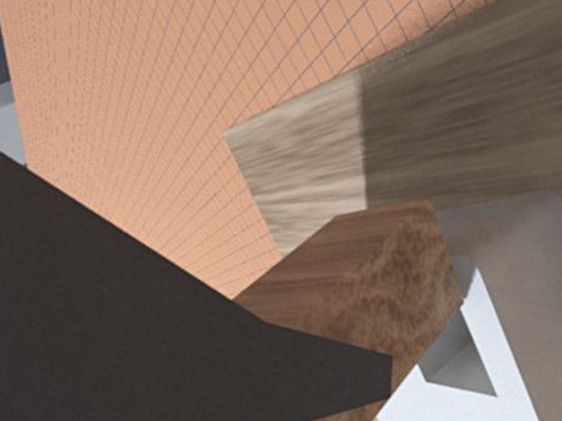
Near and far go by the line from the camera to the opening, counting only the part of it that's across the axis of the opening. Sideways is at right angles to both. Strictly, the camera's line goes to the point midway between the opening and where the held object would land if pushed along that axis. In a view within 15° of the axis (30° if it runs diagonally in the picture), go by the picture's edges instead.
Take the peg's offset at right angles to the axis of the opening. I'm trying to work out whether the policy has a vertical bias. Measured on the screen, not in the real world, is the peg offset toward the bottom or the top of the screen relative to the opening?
Top
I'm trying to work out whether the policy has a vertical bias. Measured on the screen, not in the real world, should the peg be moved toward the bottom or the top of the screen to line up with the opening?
Bottom
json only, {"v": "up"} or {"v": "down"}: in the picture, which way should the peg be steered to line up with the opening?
{"v": "down"}
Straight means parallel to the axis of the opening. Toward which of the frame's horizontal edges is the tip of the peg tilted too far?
Toward the top edge
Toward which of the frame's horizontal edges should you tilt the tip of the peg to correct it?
Toward the bottom edge
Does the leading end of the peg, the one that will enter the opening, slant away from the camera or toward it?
away
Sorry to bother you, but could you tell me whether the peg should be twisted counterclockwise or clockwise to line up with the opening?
Counterclockwise
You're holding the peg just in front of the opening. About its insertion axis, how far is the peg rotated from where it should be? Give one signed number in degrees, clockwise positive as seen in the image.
+6°
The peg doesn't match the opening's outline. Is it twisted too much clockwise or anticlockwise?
clockwise
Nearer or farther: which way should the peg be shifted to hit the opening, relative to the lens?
Farther
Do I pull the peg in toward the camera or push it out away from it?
Push it out away from the camera, 18 mm.
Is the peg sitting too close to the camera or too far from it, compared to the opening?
Too close
